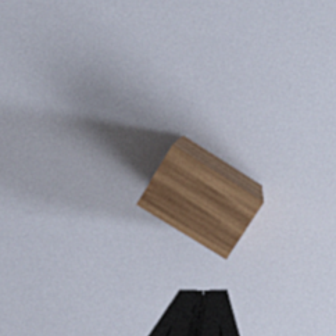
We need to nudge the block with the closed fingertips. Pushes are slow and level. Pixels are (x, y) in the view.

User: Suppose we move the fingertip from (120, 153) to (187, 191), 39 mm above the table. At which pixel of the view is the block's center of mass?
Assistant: (203, 194)

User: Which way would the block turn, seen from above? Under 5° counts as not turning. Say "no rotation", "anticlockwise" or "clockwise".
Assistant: no rotation
